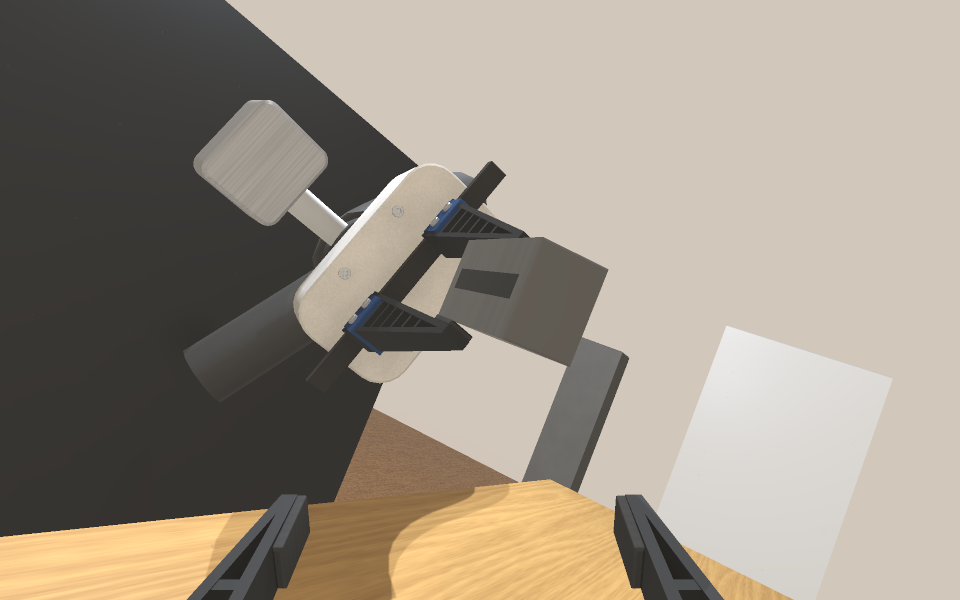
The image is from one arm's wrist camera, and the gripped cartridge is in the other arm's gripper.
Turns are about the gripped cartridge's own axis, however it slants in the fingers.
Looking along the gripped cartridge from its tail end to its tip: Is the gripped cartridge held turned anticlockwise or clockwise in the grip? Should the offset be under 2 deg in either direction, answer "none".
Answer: clockwise

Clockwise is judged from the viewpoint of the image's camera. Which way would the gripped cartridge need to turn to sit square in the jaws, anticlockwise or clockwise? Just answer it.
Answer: clockwise
